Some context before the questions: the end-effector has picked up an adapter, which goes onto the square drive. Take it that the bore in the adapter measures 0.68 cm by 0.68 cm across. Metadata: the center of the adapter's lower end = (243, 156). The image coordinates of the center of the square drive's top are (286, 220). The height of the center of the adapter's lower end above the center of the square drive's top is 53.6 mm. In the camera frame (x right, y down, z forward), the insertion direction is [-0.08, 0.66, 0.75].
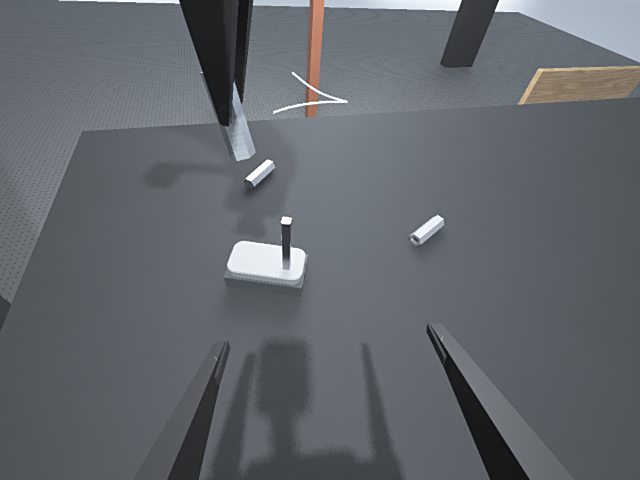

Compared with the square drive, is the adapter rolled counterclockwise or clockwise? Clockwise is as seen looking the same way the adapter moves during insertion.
Counterclockwise

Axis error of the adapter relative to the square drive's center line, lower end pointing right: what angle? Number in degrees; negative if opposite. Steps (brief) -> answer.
Lower end at (243, 156)
10 mm back along its center line: (237, 139)
If it were straight, that would be at (241, 140)
The difference has a component of 3.8 px left
At about 1.83 px/mm, that's 3.8 / 1.83 = 2.1 mm
Its upper end leans asin(2.1 / 10) = 12° that way, so its lower end points right
=> +12

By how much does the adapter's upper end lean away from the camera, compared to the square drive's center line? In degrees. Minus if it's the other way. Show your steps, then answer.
Lower end at (243, 156)
10 mm back along its center line: (237, 139)
If it were straight, that would be at (241, 140)
The difference has a component of 2.4 px away from the camera
At about 0.97 px/mm, that's 2.4 / 0.97 = 2.5 mm
Its upper end leans asin(2.5 / 10) = 14° that way, so its lower end points towards the camera
=> +14

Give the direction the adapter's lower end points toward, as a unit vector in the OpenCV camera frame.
[0.17, 0.79, 0.58]

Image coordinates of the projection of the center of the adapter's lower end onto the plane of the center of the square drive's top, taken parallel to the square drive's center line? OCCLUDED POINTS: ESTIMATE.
(251, 220)
